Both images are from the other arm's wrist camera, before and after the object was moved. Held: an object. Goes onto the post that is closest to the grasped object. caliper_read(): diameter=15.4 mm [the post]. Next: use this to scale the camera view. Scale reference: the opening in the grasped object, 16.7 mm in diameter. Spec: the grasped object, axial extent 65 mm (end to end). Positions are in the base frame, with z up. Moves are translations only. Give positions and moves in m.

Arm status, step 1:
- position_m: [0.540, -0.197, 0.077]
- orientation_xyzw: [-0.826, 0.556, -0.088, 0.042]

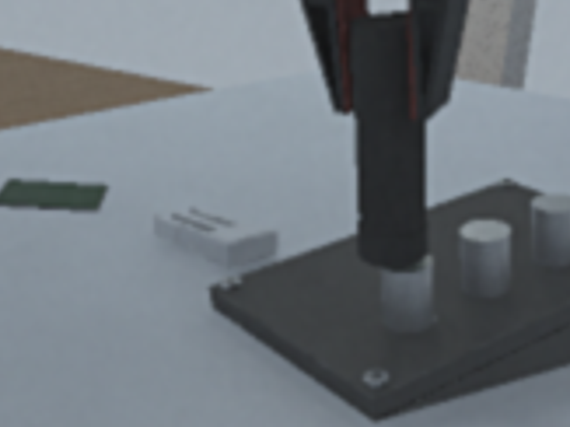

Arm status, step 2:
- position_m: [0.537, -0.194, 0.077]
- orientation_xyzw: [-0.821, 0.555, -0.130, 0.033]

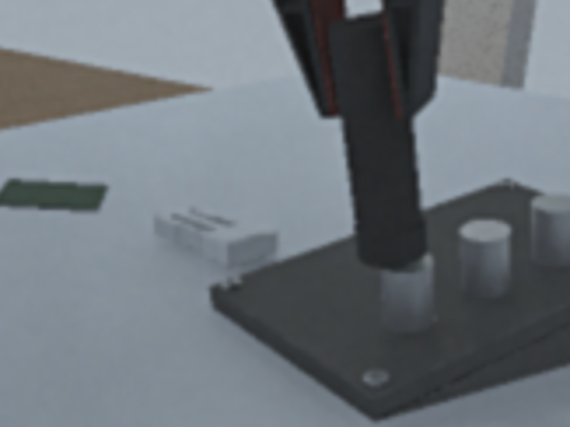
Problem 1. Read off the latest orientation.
[-0.821, 0.555, -0.130, 0.033]

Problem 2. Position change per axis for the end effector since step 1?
[-0.003, 0.003, 0.000]

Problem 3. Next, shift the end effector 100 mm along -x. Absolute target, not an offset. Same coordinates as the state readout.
[0.437, -0.194, 0.077]
